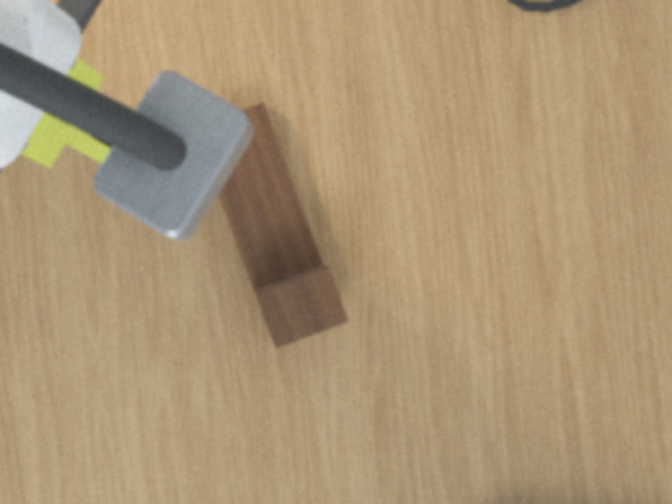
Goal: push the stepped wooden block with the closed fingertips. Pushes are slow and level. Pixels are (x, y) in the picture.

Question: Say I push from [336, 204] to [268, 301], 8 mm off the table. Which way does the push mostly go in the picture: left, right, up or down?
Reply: down

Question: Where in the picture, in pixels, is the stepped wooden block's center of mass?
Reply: [279, 251]

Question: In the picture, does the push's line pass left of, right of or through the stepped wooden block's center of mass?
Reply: Right of it

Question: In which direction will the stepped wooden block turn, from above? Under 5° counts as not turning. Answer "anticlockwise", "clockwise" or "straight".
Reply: clockwise
